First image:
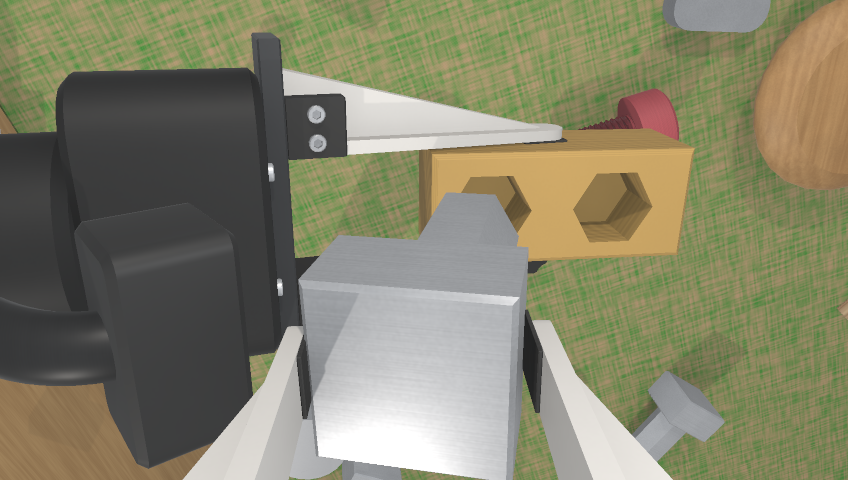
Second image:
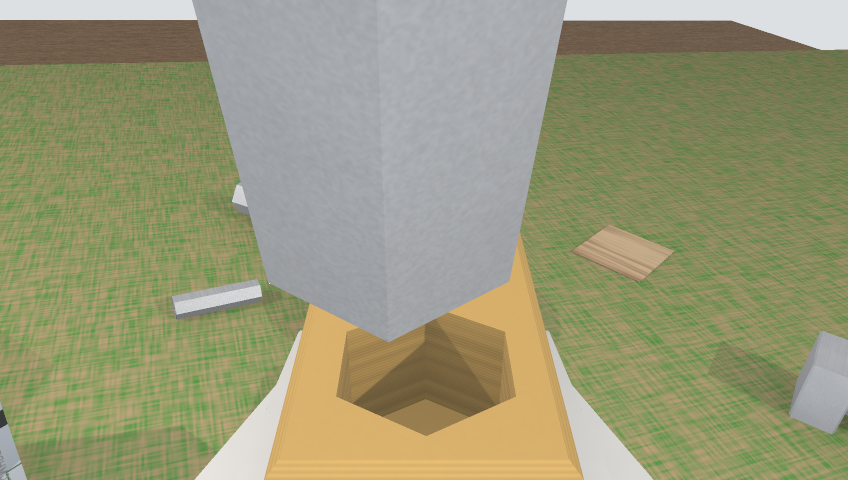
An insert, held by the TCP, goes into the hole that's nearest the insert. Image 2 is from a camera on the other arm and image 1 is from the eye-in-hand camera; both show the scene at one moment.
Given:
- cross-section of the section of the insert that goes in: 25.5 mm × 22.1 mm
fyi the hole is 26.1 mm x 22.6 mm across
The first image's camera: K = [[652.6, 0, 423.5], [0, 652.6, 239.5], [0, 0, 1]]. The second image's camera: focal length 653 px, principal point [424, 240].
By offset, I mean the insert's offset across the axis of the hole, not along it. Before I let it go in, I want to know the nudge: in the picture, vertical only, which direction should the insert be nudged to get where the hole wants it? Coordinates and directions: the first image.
Down

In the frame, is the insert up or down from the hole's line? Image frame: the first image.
It's up from the line in the frame.

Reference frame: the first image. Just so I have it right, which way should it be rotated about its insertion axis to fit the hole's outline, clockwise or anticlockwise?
Clockwise

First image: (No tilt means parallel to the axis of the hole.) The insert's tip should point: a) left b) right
a

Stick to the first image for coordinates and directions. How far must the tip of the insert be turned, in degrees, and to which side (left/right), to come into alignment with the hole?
20 degrees, left

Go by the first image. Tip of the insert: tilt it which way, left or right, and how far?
20° to the left

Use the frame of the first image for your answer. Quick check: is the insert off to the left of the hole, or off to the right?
It's off to the left.
